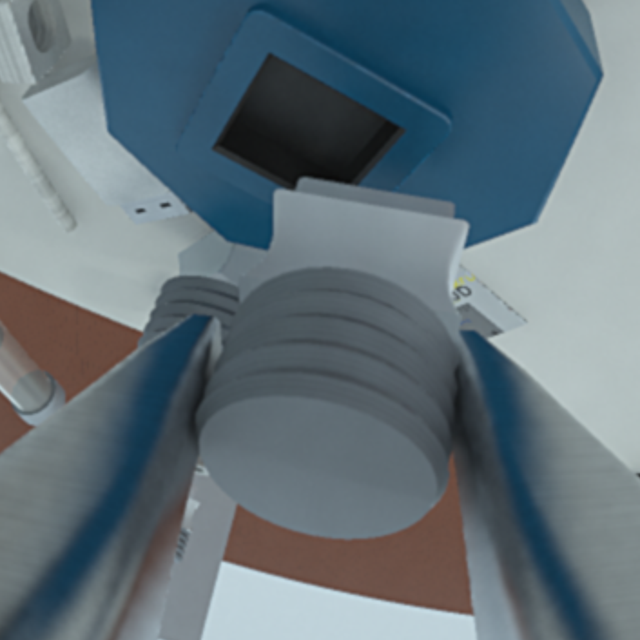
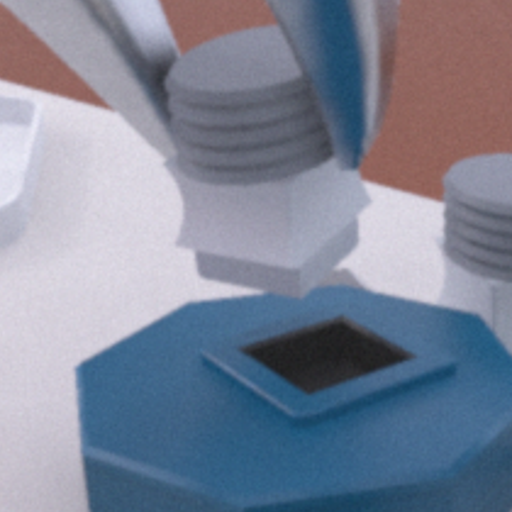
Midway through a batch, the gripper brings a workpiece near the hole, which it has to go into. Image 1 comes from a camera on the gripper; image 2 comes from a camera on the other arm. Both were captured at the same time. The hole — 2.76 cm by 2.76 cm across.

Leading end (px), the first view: (370, 243)
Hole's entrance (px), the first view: (303, 140)
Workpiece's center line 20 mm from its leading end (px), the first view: (352, 323)
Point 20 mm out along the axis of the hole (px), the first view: (278, 213)
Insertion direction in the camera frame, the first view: [0.15, -0.66, 0.73]
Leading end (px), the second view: (280, 263)
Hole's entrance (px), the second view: (326, 352)
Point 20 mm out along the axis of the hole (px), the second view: (322, 270)
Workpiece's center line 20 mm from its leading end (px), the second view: (271, 184)
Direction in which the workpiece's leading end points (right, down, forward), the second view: [0.07, 0.87, 0.50]
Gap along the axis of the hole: 15.7 mm
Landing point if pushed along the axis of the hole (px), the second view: (283, 325)
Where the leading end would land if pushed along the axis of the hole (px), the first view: (382, 185)
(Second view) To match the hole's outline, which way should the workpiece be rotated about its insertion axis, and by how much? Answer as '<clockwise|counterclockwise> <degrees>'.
clockwise 27
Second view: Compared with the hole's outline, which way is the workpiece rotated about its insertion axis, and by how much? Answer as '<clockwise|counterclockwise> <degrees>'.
counterclockwise 27
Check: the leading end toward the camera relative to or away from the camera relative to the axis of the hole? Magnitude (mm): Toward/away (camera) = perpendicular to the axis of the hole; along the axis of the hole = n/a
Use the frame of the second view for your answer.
Away, 16.1 mm
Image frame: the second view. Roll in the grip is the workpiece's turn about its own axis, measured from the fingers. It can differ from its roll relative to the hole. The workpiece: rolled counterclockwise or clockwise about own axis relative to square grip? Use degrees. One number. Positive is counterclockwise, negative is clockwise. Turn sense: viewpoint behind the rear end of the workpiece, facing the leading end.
-1
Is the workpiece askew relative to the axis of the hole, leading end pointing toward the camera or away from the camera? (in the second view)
Away
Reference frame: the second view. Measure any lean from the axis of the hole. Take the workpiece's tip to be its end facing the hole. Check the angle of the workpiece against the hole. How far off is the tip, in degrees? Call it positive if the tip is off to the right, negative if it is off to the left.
+2°
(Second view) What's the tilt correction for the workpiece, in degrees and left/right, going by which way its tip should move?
2° left
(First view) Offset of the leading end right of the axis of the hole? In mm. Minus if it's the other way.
17.5
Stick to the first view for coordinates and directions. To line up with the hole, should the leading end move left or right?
Left
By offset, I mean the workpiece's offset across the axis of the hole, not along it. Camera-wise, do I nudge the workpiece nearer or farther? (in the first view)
nearer
